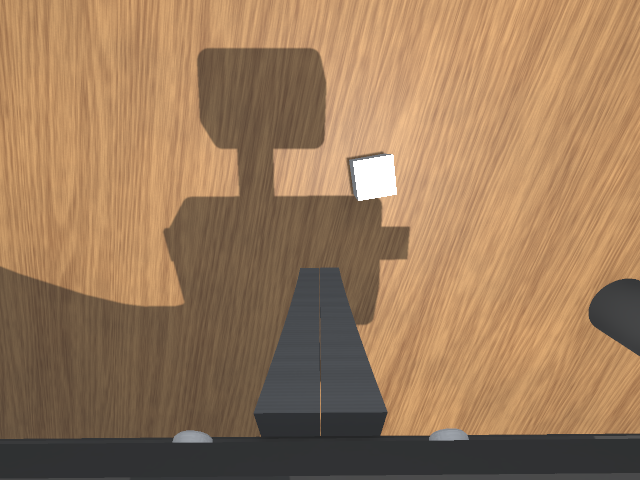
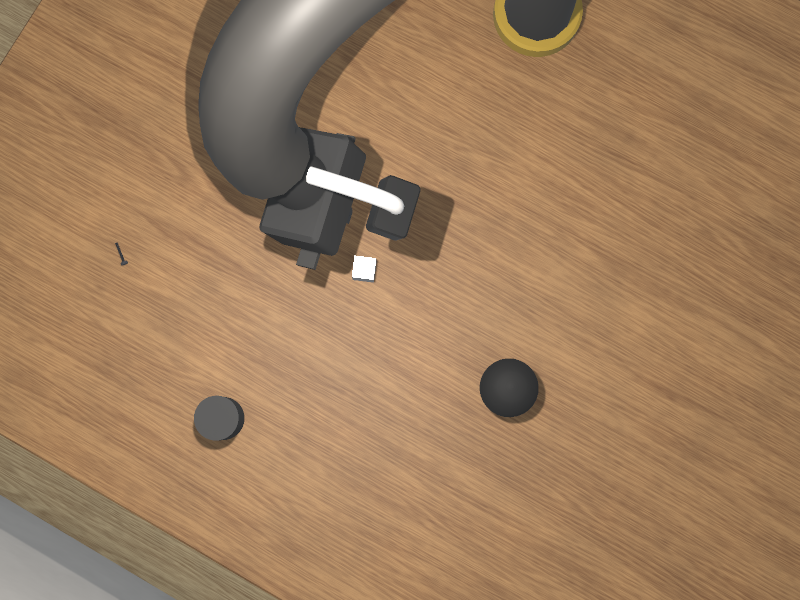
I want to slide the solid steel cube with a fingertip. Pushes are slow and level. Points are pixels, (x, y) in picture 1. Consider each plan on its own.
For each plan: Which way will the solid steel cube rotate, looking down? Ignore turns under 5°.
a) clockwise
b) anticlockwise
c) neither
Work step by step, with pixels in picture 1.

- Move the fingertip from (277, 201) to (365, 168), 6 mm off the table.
Center of mass: (371, 176)
Looking along the push, its line passes 5 mm left of the center of mass.
Pushing on the left turns it clockwise.
Answer: a

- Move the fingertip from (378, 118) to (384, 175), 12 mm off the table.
Center of mass: (371, 176)
Looking along the push, its line passes 7 mm left of the center of mass.
Pushing on the left turns it clockwise.
Answer: a

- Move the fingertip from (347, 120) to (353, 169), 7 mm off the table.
Center of mass: (371, 176)
Looking along the push, its line passes 9 mm right of the center of mass.
Pushing on the right turns it counterclockwise.
Answer: b

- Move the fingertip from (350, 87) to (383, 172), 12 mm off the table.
Center of mass: (371, 176)
Looking along the push, its line passes 7 mm left of the center of mass.
Pushing on the left turns it clockwise.
Answer: a

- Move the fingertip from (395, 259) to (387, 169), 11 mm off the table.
Center of mass: (371, 176)
Looking along the push, its line passes 9 mm right of the center of mass.
Pushing on the right turns it counterclockwise.
Answer: b
